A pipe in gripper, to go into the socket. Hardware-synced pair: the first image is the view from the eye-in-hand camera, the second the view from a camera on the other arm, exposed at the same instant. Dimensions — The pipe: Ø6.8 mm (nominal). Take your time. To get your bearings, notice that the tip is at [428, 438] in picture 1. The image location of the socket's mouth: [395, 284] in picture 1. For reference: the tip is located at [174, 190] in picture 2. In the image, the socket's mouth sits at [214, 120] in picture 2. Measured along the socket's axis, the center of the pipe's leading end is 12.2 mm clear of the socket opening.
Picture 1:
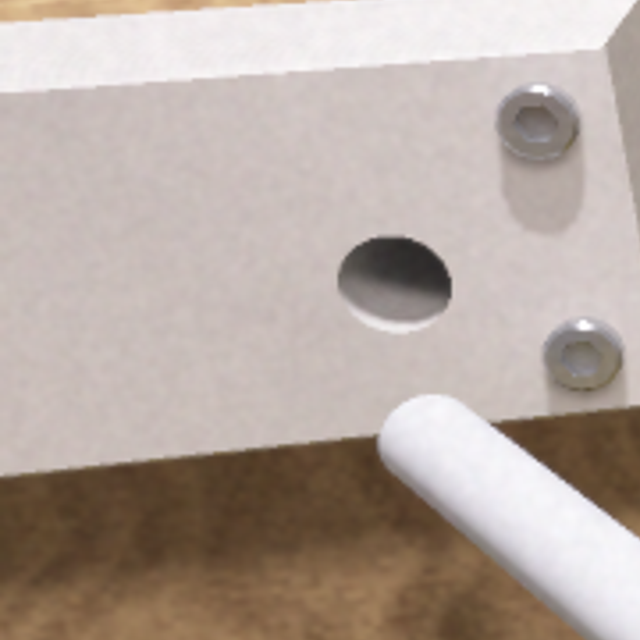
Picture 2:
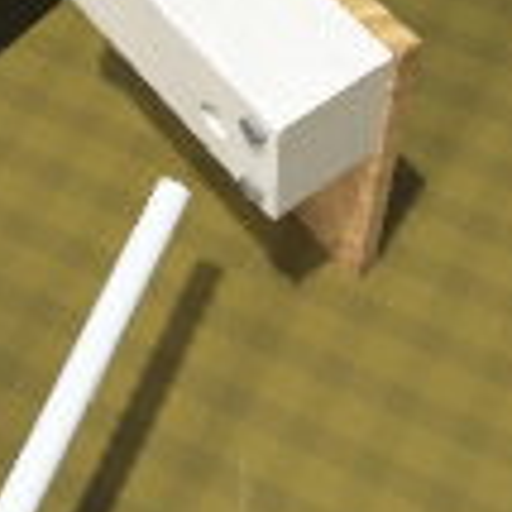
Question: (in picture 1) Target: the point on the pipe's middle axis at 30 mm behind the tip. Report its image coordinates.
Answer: [587, 567]

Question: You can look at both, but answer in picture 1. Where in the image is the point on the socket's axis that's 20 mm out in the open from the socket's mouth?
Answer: [325, 373]

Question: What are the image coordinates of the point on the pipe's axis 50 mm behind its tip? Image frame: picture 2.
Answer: [57, 427]

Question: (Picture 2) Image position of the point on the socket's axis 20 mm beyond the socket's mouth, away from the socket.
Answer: [127, 176]

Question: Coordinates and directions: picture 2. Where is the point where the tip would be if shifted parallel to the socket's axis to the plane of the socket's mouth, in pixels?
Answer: [225, 157]

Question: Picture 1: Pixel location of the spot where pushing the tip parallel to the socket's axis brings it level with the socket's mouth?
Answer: [463, 381]

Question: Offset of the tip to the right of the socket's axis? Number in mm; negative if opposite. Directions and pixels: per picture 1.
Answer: 3.5

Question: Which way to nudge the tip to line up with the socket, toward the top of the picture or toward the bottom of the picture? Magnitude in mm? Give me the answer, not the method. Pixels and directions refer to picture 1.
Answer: up, 8.6 mm

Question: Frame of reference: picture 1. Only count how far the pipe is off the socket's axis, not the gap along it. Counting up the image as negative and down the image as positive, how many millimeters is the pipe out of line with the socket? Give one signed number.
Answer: +8.6 mm

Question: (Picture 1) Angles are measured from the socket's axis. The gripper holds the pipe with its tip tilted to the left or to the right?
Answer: The tip is tilted to the left.

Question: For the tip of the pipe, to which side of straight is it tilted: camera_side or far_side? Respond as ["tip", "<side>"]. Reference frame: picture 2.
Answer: ["tip", "far_side"]

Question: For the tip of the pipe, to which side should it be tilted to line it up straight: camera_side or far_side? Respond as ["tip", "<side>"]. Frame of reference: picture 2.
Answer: ["tip", "camera_side"]
